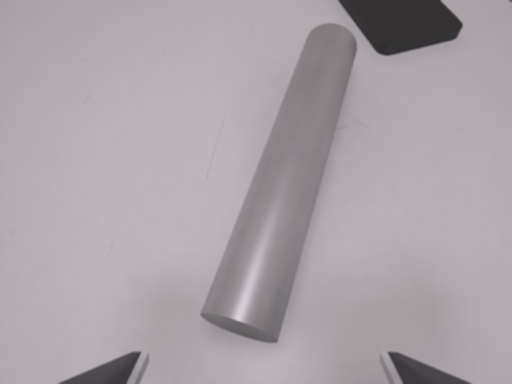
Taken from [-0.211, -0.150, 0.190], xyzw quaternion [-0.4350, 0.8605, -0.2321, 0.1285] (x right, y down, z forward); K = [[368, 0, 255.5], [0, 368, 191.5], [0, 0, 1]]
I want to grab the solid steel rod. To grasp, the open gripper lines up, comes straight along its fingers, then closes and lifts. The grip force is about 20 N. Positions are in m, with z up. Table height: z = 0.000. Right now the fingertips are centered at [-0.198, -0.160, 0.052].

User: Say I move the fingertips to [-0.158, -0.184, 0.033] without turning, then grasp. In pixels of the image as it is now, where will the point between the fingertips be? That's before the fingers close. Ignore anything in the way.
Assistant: [254, 249]

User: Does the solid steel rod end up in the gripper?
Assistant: No

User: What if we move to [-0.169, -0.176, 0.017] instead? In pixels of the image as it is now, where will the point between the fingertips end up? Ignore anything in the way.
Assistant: [254, 290]

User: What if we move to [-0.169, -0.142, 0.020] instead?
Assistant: [191, 332]

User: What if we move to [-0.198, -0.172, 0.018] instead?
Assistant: [287, 347]

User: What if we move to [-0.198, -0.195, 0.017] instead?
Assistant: [326, 315]
